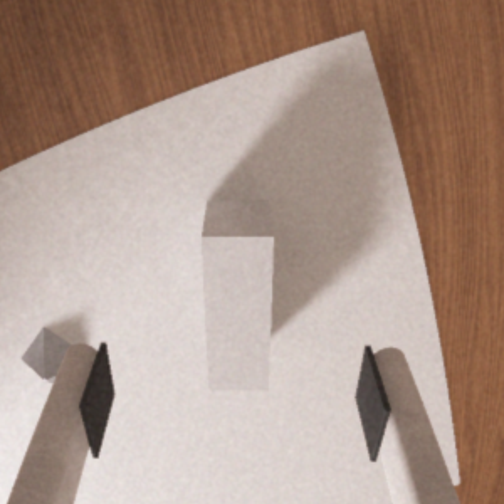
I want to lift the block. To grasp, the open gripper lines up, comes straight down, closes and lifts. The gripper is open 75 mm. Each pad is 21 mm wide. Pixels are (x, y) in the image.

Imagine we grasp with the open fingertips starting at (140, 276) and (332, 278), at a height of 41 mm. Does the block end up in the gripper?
No.
